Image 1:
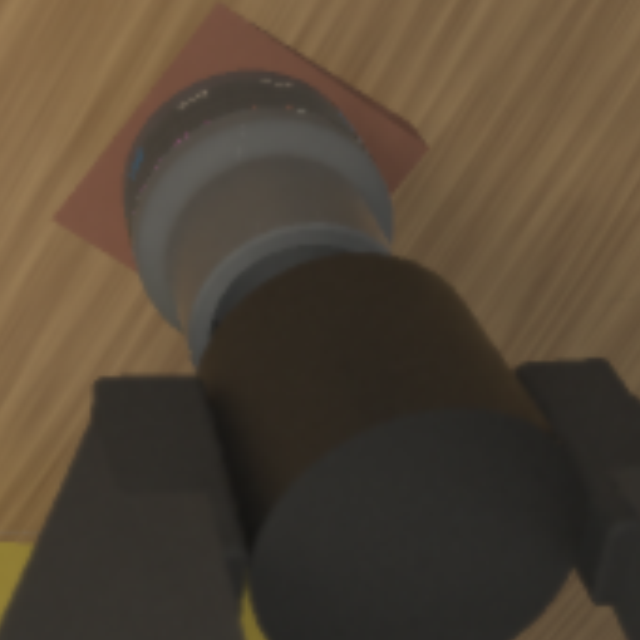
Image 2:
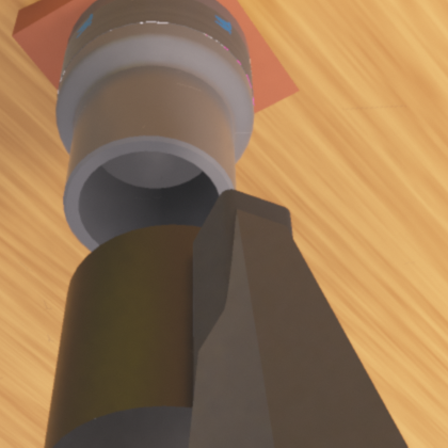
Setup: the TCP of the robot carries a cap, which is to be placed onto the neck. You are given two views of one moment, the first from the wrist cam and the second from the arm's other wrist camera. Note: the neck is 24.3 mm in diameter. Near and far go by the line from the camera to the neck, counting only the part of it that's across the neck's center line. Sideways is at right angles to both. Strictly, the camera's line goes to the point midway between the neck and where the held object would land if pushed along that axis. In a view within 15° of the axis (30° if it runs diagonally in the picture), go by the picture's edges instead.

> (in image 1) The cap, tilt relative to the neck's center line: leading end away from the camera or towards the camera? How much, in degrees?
0.8 deg towards
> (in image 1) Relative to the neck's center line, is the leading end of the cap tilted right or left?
left
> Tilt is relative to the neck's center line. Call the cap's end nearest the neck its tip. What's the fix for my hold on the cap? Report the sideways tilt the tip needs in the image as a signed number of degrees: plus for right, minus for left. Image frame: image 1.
1.6°
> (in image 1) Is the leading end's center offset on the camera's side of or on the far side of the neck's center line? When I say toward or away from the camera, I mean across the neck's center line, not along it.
camera's side
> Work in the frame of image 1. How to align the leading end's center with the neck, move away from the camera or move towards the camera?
away
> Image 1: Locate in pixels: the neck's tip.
(303, 329)
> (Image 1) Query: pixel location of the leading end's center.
(338, 383)
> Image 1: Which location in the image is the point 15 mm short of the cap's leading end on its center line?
(381, 472)
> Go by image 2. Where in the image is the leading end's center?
(176, 305)
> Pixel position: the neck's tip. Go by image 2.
(149, 208)
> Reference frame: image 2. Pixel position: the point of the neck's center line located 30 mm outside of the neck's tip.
(140, 371)
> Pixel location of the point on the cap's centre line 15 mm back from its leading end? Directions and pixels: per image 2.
(172, 399)
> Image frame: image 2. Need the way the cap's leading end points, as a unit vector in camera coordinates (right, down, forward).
[0.02, -0.61, 0.80]
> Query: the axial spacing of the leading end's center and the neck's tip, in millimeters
18.0
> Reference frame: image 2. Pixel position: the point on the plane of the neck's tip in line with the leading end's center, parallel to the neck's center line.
(178, 214)
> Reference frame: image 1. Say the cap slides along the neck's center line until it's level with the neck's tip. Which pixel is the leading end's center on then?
(301, 295)
